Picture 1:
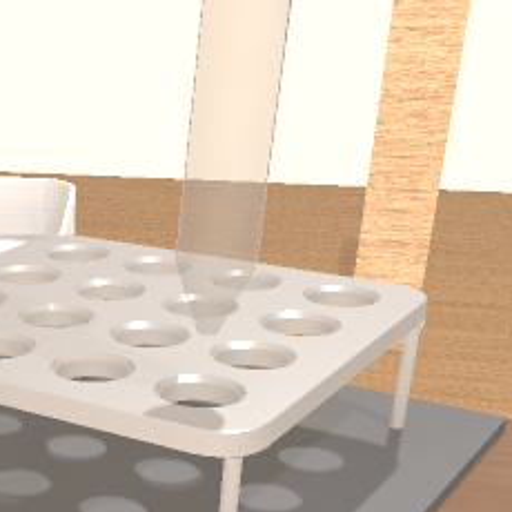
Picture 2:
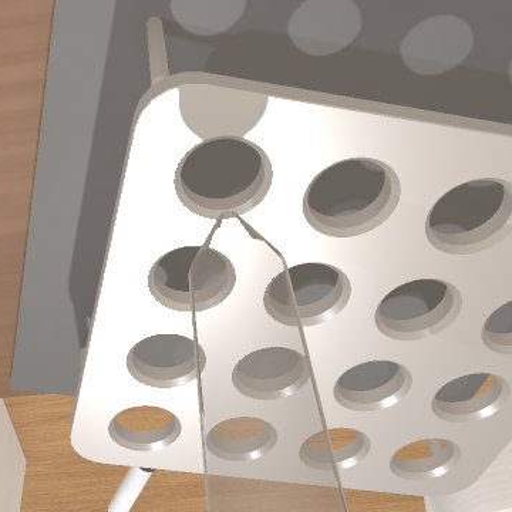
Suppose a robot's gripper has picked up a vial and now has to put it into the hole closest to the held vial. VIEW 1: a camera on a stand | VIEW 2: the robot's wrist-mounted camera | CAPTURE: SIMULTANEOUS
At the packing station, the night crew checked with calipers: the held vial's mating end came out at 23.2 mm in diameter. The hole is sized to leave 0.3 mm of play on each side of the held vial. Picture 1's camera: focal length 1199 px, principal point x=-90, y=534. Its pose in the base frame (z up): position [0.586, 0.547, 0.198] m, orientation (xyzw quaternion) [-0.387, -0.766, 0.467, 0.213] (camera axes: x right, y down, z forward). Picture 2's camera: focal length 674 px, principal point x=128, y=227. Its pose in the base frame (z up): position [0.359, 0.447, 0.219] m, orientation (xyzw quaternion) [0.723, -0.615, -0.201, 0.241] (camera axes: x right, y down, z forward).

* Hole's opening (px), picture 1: x=199, y=390
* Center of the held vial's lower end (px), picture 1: x=207, y=332
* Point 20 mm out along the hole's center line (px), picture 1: x=205, y=327
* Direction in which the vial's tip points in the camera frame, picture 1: [-0.01, 0.90, 0.44]
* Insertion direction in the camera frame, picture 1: [0.04, 0.88, 0.47]
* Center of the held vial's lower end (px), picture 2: x=228, y=219
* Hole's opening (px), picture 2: x=223, y=179
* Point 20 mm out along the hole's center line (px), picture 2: x=232, y=221
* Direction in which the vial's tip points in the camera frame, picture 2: [0.01, -0.64, 0.77]
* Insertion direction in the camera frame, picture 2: [-0.01, -0.60, 0.80]
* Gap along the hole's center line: 18 mm
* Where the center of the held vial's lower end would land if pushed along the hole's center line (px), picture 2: x=220, y=181
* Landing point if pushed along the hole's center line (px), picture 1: x=202, y=390
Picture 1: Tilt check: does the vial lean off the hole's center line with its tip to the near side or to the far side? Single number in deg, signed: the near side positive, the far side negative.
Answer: 3
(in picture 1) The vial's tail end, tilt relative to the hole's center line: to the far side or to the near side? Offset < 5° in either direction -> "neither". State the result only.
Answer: neither
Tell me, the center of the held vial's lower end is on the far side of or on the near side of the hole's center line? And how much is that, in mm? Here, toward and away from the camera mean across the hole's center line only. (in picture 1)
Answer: 0 mm
